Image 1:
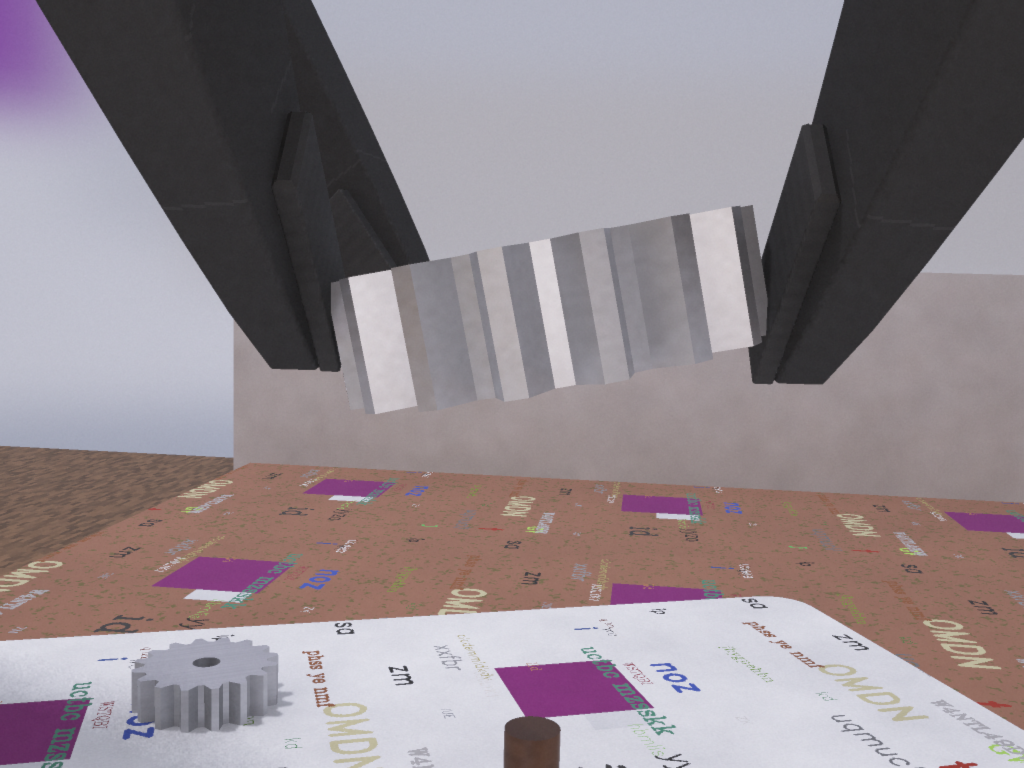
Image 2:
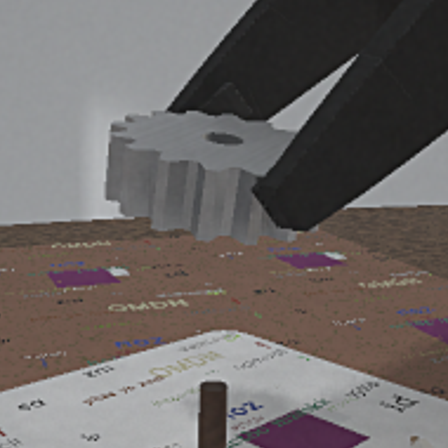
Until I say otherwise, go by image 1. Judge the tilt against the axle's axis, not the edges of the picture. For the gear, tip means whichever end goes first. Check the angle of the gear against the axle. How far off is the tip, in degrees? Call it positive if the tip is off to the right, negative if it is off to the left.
+12°
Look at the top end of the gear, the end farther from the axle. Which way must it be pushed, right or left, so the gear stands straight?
Right
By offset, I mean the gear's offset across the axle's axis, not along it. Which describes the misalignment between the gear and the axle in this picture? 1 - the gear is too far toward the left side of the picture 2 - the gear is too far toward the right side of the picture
2
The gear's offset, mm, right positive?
2 mm
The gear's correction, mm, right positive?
-2 mm
